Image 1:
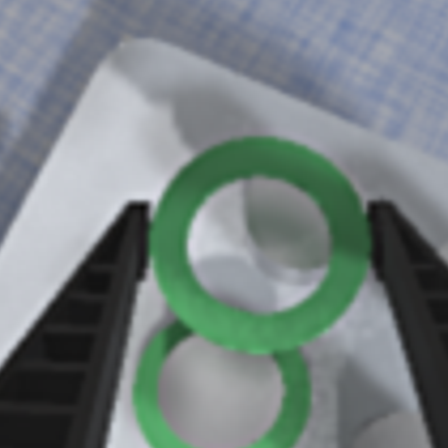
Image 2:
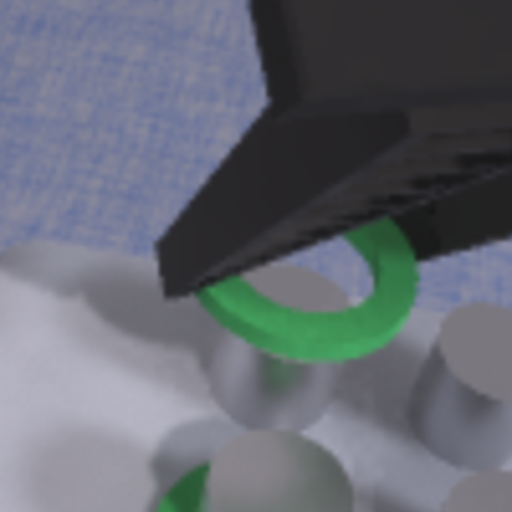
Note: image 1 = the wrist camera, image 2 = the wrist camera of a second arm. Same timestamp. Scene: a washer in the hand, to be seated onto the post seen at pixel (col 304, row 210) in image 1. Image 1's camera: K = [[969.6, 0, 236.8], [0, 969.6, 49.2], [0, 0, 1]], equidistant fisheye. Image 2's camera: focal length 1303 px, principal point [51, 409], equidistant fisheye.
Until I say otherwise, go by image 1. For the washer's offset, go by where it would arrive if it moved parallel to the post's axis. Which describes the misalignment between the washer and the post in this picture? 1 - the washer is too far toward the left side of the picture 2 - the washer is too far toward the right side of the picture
1
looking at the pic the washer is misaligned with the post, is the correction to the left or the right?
to the right
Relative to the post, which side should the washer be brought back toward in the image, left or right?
Right
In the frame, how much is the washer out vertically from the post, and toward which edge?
12.1 mm, toward the bottom edge
